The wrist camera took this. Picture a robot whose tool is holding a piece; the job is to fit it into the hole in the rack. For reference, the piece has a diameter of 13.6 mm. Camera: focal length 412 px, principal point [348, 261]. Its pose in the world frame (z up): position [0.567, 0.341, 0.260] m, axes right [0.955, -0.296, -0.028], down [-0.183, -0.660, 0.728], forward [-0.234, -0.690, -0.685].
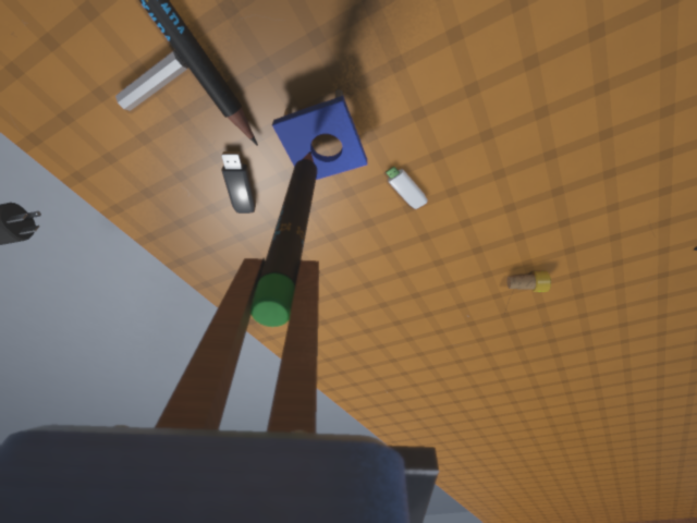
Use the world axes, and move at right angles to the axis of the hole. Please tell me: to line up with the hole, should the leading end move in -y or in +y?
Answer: -y

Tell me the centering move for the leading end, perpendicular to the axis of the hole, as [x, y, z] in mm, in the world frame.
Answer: [8.2, -5.5, 0.0]

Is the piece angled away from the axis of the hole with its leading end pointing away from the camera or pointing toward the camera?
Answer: away

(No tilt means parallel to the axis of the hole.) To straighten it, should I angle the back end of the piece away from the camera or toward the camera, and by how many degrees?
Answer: Away from the camera, 11.0 degrees

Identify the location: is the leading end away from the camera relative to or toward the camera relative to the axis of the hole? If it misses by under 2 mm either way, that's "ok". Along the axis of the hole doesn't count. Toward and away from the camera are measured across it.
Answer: ok

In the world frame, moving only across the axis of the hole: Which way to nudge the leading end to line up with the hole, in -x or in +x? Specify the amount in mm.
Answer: 8 mm +x

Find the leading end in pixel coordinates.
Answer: [310, 152]

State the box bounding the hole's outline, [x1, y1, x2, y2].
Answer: [310, 133, 342, 162]

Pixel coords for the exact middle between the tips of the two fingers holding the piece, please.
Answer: [282, 263]

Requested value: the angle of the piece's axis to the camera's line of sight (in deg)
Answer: 21.7

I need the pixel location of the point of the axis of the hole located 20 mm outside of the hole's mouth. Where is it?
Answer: [324, 165]

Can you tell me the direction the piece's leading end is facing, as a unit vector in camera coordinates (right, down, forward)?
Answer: [0.02, -0.58, 0.81]

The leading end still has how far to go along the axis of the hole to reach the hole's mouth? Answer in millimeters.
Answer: 10 mm

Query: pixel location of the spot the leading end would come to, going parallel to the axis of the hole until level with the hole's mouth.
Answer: [311, 144]
